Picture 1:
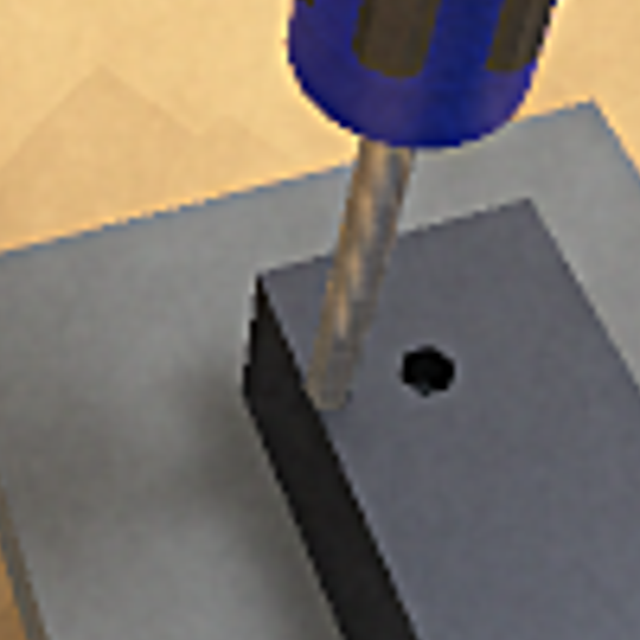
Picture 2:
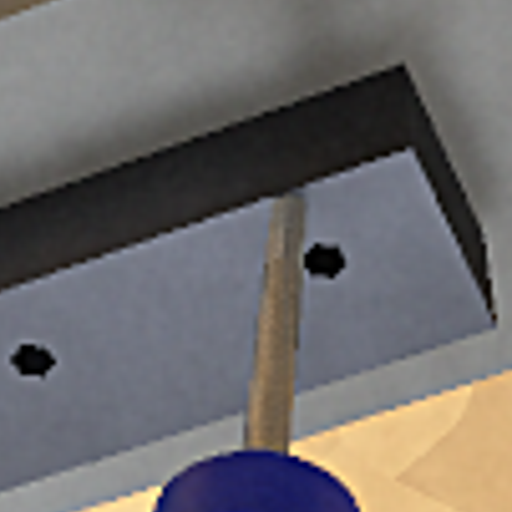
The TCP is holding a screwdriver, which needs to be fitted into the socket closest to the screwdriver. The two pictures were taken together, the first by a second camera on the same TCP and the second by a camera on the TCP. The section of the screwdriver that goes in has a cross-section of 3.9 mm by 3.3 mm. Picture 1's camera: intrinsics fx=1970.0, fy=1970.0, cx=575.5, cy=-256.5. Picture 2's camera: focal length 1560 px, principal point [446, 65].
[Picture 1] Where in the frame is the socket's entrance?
[427, 371]
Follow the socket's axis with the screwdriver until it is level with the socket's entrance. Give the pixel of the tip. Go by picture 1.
[326, 403]
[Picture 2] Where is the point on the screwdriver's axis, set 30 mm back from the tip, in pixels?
[266, 435]
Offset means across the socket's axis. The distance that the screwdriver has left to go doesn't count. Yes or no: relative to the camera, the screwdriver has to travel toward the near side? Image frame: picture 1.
No
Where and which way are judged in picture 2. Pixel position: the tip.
[289, 207]
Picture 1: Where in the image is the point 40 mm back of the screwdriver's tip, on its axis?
[413, 42]
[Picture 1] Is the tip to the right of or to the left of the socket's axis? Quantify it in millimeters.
Left, 7 mm
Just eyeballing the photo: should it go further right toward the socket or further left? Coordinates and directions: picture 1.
It should go further right.
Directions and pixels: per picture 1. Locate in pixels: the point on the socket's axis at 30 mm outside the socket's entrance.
[487, 111]
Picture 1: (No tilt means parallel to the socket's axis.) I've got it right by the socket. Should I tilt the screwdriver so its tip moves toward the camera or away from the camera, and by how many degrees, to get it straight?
Tip toward the camera, 2°
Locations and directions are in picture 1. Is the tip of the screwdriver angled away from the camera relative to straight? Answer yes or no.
yes
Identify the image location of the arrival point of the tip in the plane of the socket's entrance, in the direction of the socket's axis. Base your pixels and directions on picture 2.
[290, 198]
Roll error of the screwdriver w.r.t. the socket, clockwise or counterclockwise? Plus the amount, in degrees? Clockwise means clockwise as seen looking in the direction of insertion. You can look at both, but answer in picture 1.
Hard to tell from this view: somewhere between 39° clockwise and 7° clockwise. I'd look again from closer, or from another side.
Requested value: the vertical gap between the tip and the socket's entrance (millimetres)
2 mm
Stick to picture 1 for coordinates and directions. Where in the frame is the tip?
[329, 391]
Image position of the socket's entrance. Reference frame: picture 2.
[324, 261]
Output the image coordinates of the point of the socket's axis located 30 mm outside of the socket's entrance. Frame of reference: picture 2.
[324, 482]
